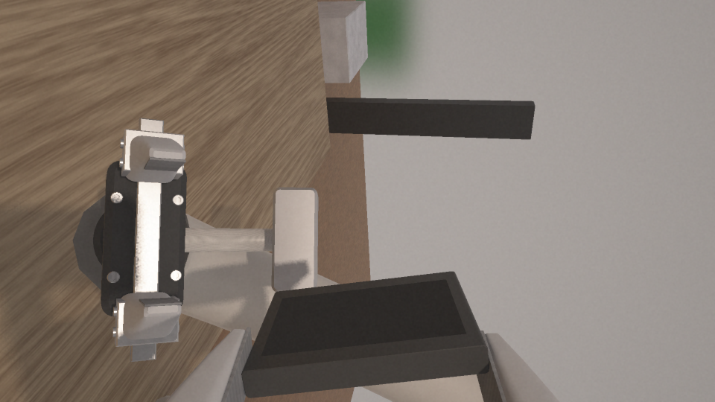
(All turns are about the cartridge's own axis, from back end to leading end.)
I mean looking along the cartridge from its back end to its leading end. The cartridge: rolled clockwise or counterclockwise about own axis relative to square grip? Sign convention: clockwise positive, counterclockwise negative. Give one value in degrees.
-8
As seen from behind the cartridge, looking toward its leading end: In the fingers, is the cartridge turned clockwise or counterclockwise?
Counterclockwise
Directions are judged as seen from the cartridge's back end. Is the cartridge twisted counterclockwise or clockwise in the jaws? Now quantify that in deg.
Counterclockwise, 8°
